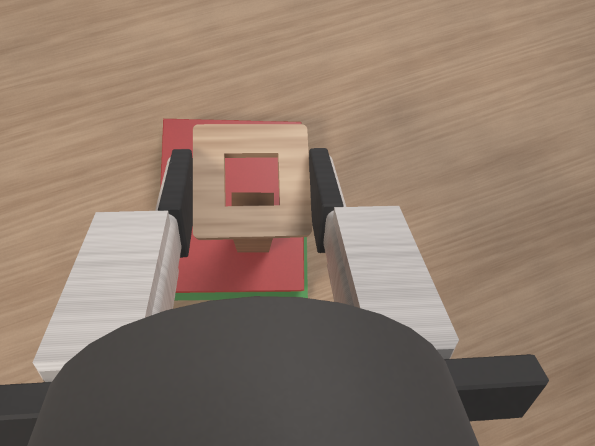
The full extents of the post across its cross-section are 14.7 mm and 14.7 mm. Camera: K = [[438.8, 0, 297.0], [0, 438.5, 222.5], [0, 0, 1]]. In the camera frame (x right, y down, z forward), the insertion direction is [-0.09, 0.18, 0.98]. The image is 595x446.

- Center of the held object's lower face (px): [252, 183]
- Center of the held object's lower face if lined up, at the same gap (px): [252, 198]
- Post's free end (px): [252, 213]
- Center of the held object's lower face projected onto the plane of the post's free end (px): [252, 199]

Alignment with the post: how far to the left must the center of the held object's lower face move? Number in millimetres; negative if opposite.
0

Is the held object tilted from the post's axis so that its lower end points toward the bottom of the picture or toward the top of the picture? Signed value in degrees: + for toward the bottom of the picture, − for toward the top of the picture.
0

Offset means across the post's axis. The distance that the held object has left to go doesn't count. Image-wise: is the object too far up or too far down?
Too far up

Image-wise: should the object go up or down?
Down
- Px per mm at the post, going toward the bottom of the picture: 2.8
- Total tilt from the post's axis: 0°
